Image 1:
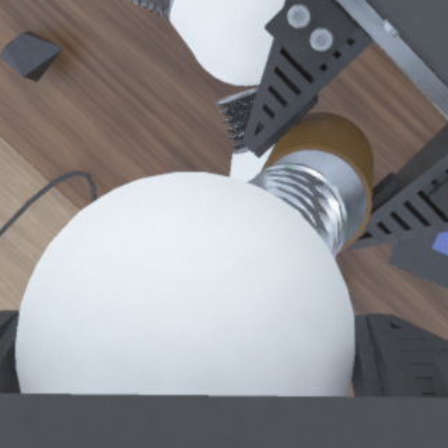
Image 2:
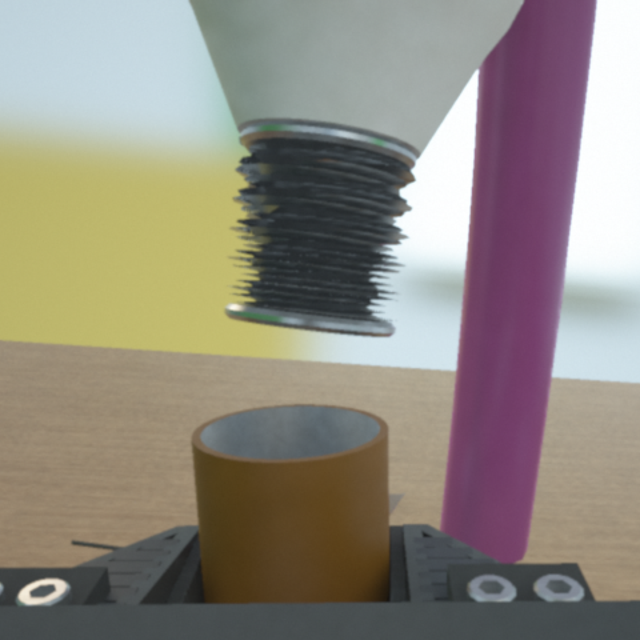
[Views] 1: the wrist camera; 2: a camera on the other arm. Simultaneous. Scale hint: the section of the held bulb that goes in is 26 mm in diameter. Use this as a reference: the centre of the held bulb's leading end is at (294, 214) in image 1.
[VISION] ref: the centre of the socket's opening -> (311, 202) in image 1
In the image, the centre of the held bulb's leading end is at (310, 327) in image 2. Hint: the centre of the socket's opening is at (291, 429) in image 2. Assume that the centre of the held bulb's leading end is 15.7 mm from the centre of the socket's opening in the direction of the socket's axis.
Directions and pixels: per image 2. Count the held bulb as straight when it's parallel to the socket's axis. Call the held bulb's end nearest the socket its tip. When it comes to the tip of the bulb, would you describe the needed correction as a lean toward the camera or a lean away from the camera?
Away
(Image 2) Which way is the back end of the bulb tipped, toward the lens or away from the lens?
Away from the lens
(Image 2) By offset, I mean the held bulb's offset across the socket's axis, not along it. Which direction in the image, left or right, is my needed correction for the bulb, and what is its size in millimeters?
Left, 3.4 mm
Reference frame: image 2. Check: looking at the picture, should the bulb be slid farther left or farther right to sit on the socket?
Farther left
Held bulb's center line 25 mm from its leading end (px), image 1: (258, 257)
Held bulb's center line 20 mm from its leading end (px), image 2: (325, 187)
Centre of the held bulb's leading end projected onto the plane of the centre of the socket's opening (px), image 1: (302, 192)
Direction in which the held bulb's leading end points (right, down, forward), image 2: [-0.12, 0.98, 0.13]
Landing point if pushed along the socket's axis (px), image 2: (314, 429)
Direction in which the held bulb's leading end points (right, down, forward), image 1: [0.33, -0.28, 0.90]
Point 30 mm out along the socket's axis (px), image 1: (298, 250)
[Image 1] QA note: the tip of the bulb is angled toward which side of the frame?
Right
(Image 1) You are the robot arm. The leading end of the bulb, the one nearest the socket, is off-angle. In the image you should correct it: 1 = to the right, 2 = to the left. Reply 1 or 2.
2
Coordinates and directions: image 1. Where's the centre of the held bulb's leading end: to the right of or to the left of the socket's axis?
Left
